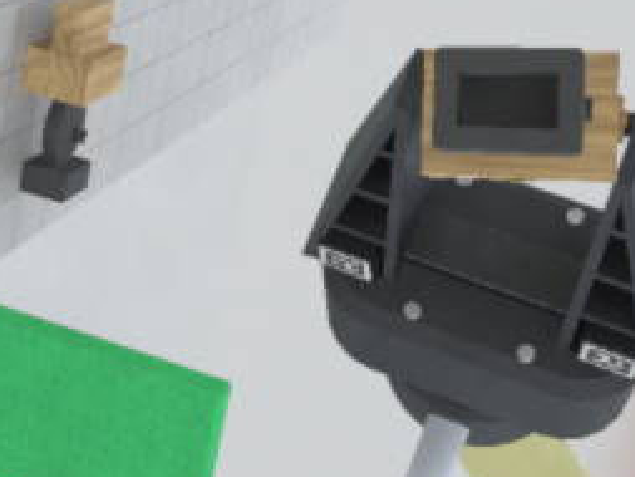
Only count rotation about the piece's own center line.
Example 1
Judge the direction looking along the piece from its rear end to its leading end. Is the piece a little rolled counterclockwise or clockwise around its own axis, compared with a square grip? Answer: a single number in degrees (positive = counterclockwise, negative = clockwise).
-17.2

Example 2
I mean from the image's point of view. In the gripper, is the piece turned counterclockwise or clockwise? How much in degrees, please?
counterclockwise, 17.2°

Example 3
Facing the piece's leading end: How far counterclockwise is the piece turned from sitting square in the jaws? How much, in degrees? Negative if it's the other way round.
17.2

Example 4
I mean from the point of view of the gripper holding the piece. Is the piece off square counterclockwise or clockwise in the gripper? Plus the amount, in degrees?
clockwise, 17.2°
